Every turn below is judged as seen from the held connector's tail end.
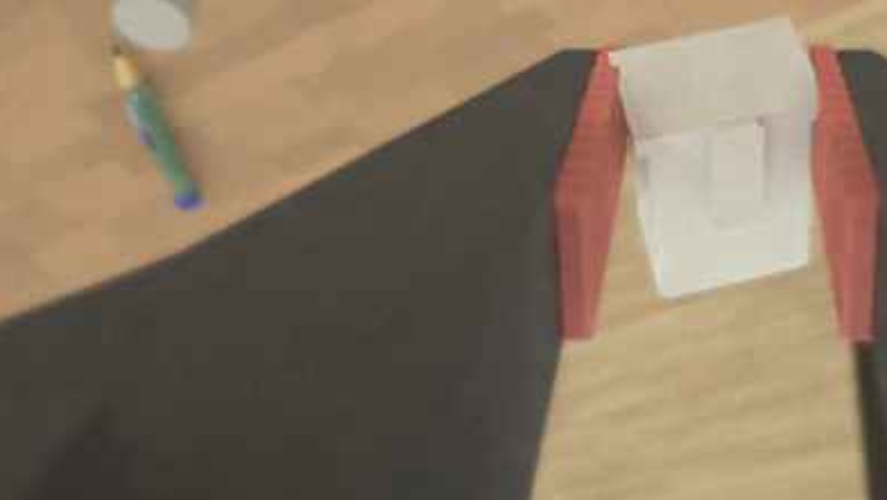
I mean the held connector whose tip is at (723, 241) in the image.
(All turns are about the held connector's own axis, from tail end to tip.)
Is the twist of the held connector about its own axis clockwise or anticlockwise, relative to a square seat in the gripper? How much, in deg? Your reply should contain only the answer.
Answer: anticlockwise, 15°
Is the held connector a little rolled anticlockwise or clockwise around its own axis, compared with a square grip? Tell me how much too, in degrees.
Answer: anticlockwise, 15°
